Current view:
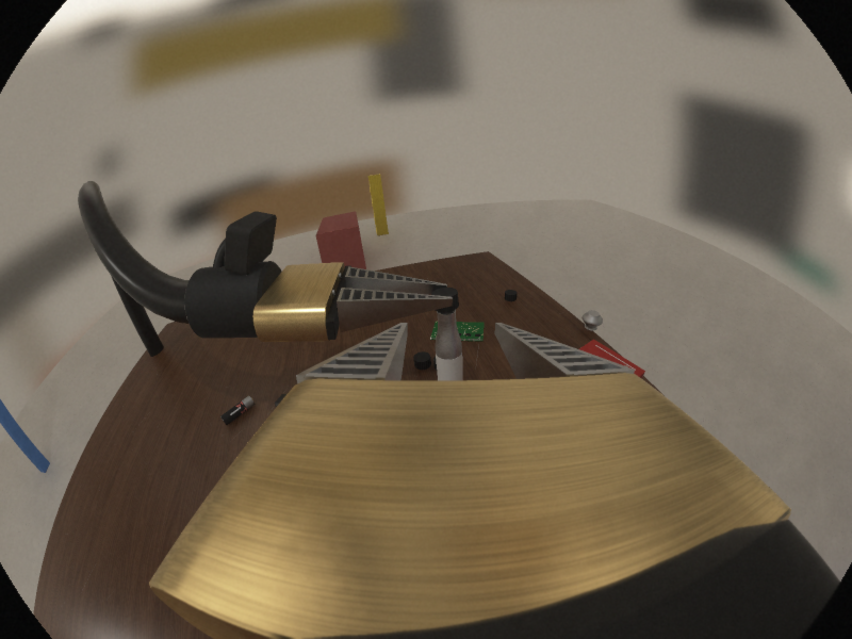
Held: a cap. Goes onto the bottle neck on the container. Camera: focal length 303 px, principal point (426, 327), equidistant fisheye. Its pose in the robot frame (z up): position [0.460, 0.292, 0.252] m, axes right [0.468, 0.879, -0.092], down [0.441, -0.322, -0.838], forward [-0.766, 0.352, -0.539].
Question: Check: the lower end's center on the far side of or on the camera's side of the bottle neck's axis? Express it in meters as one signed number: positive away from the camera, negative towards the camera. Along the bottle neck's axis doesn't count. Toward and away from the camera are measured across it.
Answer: -0.0001
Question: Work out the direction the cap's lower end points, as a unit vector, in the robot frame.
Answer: [0.05, 0.02, -1.00]
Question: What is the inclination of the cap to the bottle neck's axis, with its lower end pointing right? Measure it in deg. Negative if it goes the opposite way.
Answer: 3
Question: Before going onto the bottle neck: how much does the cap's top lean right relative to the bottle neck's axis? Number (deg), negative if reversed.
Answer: -3
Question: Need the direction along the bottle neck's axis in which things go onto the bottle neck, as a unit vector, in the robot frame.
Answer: [0.00, 0.00, -1.00]
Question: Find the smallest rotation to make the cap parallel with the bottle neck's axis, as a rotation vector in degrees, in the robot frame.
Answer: [-1, 3, 0]
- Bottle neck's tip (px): (446, 309)
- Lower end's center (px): (446, 306)
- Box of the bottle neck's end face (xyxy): [436, 305, 455, 314]
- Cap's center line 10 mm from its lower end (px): (444, 295)
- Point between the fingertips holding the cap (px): (449, 294)
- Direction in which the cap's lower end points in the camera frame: [0.14, 0.85, 0.51]
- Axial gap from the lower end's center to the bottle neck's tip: 0.0036 m
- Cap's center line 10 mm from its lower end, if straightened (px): (445, 295)
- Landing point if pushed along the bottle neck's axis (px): (446, 309)
